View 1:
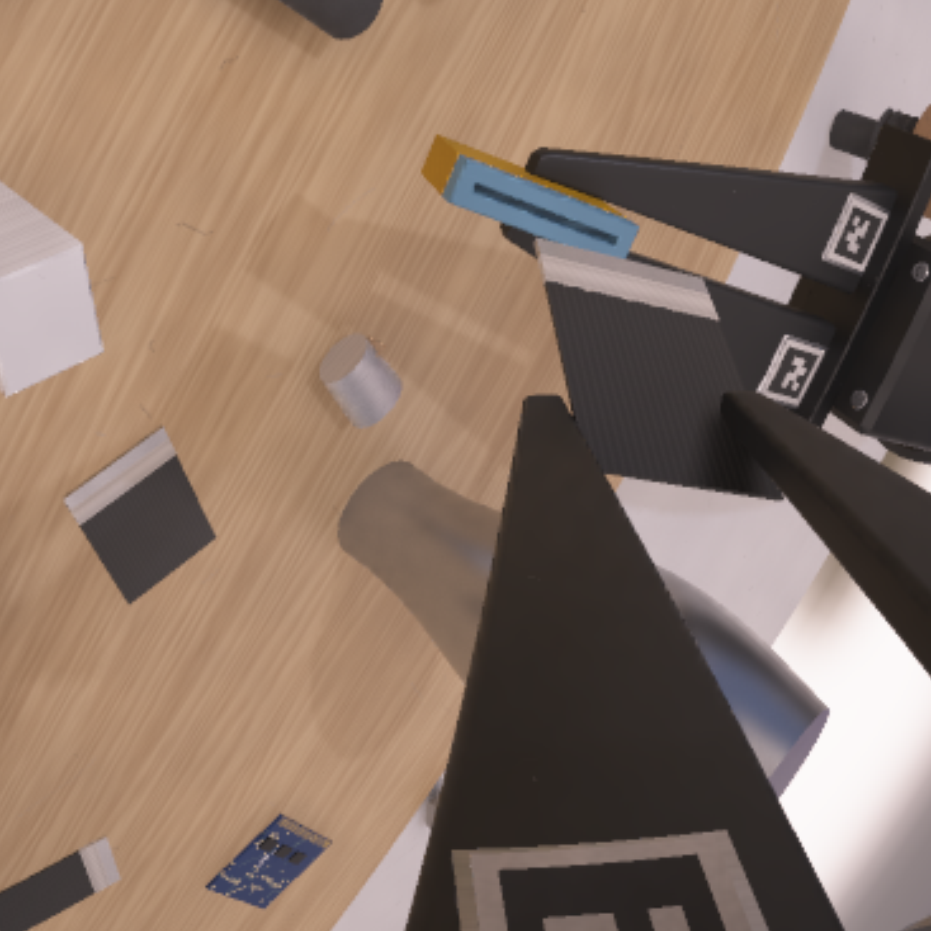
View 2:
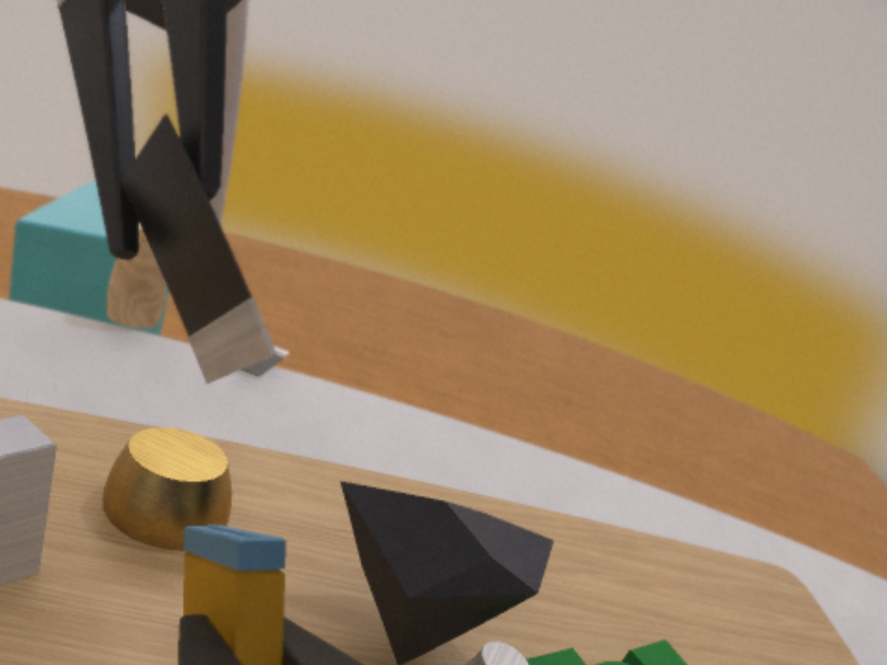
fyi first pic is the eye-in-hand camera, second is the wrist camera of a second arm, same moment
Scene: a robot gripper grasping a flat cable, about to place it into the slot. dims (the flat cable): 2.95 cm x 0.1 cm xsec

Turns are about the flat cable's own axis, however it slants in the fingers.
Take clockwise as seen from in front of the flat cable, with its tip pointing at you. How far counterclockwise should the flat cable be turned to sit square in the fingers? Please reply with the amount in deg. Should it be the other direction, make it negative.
-15
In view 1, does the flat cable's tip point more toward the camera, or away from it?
Away
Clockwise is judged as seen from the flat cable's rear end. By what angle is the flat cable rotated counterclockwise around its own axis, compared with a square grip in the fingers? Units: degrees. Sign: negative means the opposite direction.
-15
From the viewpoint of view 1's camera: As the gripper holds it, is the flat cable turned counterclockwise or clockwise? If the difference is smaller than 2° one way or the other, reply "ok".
Clockwise
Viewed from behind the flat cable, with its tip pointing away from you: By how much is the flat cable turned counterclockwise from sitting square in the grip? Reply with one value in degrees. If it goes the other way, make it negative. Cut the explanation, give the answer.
-15
